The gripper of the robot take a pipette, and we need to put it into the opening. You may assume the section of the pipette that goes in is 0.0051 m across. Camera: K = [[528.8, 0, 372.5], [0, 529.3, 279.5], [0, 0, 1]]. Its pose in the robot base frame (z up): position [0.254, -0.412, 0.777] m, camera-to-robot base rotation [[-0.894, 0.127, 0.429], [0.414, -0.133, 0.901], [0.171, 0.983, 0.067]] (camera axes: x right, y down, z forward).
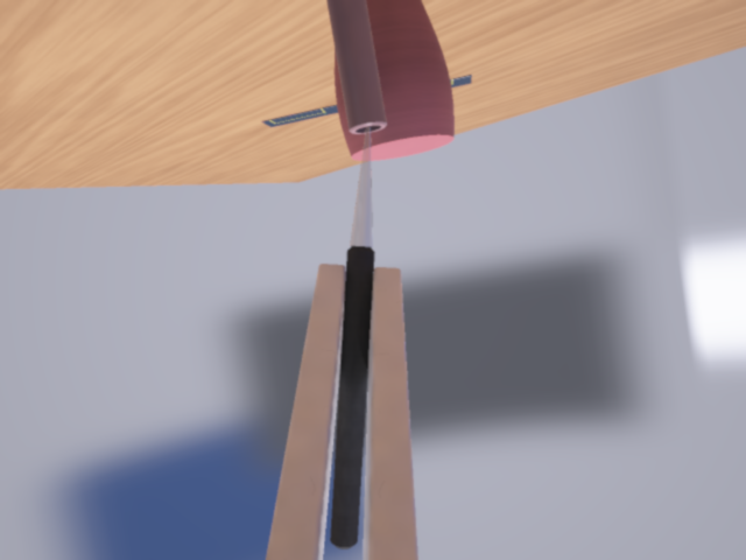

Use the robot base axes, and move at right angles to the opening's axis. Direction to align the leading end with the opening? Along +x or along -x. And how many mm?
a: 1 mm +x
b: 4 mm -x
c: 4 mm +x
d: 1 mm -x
c
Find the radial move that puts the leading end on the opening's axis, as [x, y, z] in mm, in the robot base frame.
[3.9, 8.9, 0.0]
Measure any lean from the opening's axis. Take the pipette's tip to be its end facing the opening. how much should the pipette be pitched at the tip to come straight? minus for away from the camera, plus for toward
+3°
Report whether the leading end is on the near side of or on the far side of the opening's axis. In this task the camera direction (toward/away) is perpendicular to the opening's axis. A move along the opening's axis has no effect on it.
near side
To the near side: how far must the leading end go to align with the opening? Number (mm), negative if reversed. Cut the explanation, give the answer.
-10
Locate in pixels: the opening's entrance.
(368, 129)
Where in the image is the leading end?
(368, 127)
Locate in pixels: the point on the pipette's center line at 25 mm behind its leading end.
(361, 240)
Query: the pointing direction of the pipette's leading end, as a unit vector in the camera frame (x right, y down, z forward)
[0.06, -1.00, -0.01]
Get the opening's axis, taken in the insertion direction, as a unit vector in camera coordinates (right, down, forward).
[-0.17, -0.98, -0.07]
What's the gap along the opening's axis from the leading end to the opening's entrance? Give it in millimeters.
2 mm
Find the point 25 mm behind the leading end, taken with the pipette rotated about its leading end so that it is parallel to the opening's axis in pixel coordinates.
(387, 239)
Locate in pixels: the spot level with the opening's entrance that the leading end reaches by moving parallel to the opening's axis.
(367, 119)
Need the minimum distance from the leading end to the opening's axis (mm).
10
